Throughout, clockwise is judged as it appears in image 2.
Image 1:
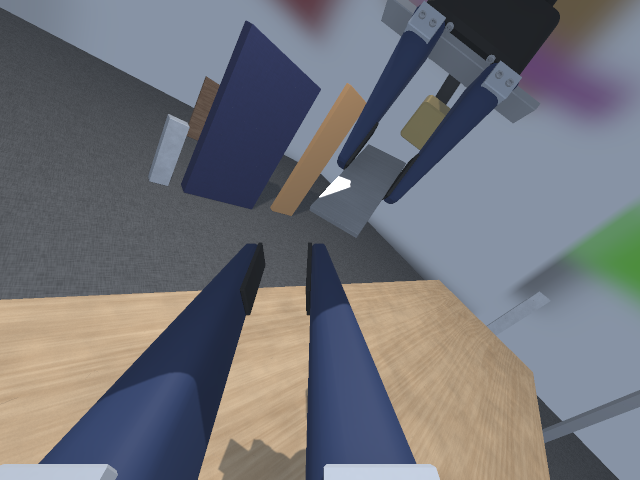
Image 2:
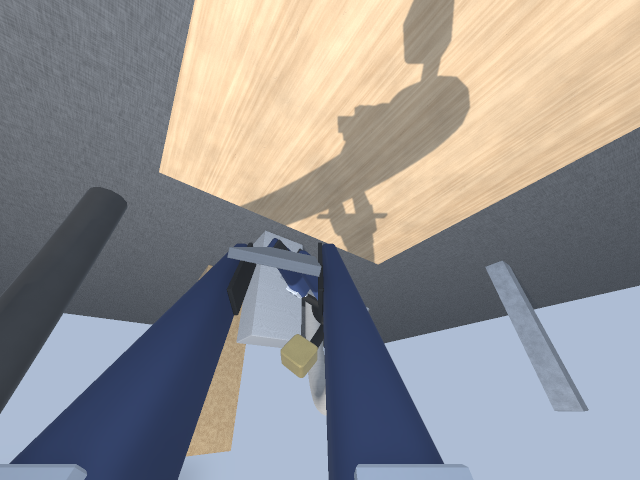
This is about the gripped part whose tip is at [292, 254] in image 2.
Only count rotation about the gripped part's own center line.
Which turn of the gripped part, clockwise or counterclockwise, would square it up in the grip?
Counterclockwise
